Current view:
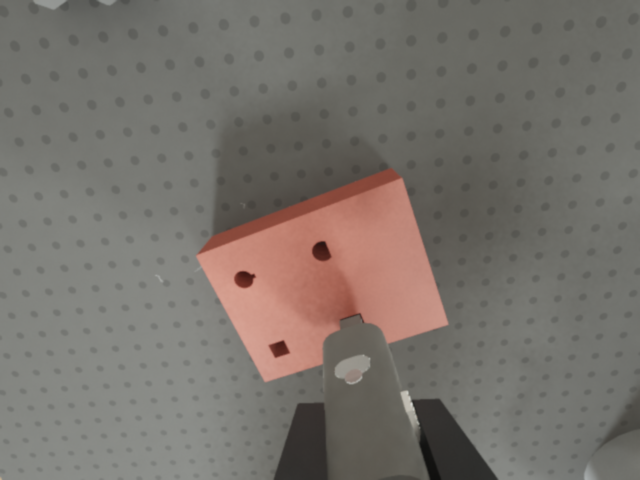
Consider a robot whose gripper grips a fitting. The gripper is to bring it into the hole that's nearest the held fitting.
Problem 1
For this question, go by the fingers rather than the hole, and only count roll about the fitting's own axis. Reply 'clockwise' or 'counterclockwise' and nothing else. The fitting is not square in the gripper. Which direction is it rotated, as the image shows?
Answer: counterclockwise

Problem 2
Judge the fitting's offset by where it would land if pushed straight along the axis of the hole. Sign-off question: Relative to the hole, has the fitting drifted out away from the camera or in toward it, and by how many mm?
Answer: In toward the camera, 1.3 mm
